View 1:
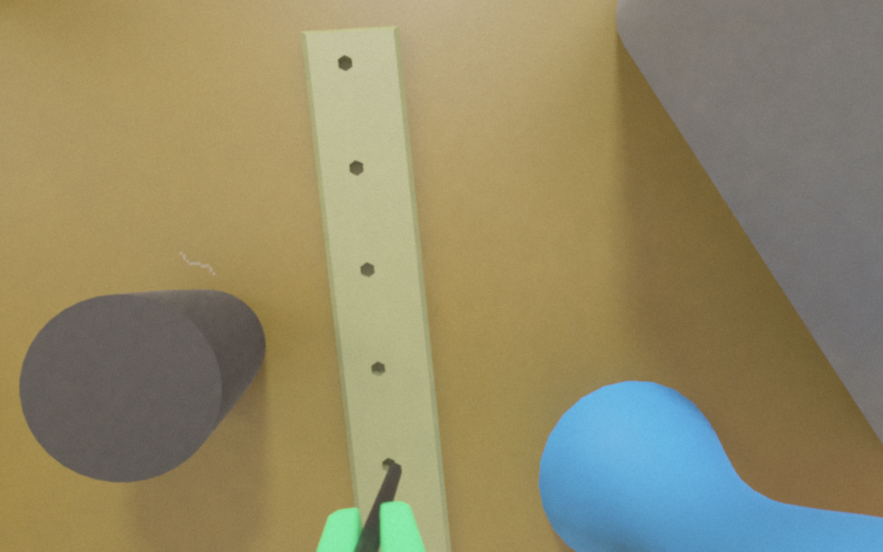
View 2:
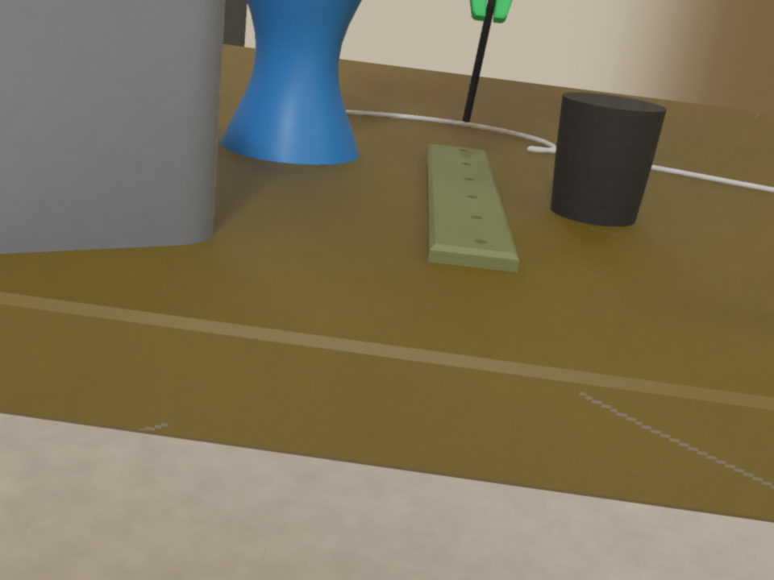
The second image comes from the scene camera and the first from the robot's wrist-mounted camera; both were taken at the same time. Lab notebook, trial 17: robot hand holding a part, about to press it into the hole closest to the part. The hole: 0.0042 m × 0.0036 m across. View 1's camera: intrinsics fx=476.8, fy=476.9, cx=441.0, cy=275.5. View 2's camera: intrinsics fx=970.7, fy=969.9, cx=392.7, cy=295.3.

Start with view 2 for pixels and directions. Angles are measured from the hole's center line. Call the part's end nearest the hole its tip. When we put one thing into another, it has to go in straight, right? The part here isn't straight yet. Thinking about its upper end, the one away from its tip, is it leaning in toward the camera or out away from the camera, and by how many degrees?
In toward the camera, 13 degrees.
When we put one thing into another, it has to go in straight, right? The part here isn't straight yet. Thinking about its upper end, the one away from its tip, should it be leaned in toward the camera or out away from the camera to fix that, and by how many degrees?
Out away from the camera, 13 degrees.
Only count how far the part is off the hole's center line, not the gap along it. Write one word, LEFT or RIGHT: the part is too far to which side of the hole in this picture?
LEFT
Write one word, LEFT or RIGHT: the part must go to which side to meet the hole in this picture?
RIGHT
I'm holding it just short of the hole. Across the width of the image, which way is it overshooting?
To the left.
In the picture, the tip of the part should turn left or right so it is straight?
right
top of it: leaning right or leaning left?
right
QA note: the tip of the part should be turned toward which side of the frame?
Right
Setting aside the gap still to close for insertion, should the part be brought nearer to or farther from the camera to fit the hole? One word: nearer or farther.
farther
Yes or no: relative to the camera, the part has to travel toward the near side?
No
